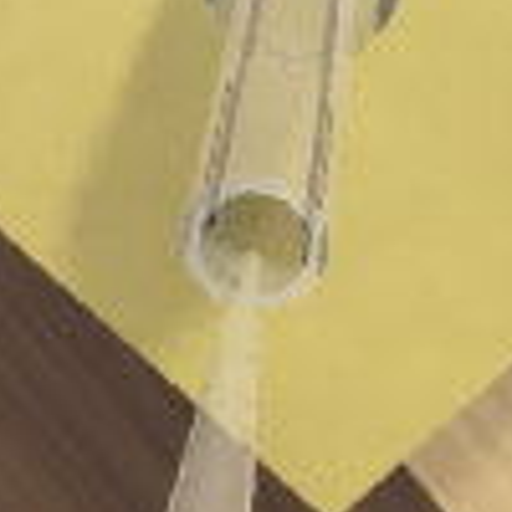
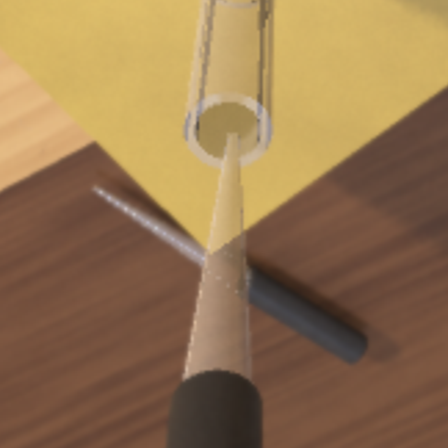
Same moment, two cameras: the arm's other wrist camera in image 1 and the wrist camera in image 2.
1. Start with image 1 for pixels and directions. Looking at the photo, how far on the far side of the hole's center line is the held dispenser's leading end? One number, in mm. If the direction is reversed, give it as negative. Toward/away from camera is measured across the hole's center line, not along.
0.8
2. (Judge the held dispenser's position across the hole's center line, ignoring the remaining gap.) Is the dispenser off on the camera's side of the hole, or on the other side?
the other side
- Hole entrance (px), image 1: (255, 244)
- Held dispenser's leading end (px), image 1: (252, 260)
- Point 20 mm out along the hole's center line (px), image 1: (233, 368)
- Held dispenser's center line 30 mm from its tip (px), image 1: (218, 463)
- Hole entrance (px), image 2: (228, 131)
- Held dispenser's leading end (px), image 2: (233, 137)
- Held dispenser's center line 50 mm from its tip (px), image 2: (217, 384)
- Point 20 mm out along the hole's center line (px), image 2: (222, 212)
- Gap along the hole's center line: 1.4 mm
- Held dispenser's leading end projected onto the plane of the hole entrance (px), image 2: (233, 132)
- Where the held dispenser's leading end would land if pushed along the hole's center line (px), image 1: (253, 252)
